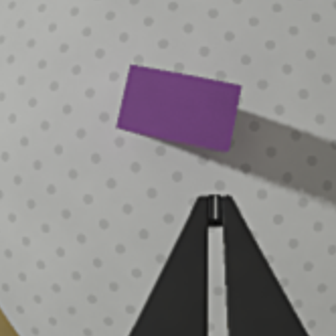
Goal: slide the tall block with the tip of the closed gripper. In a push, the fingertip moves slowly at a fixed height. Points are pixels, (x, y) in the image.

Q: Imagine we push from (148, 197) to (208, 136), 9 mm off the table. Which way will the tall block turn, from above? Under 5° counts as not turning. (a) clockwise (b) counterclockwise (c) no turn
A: b
